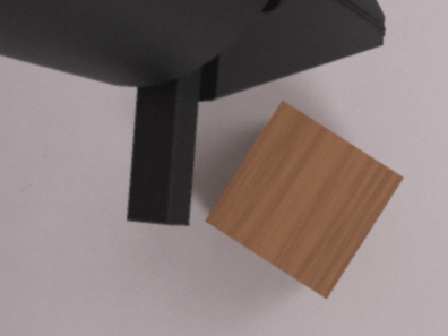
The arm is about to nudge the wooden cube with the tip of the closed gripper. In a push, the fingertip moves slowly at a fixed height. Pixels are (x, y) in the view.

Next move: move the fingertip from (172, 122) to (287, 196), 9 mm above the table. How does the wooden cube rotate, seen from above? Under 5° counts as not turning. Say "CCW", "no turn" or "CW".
no turn
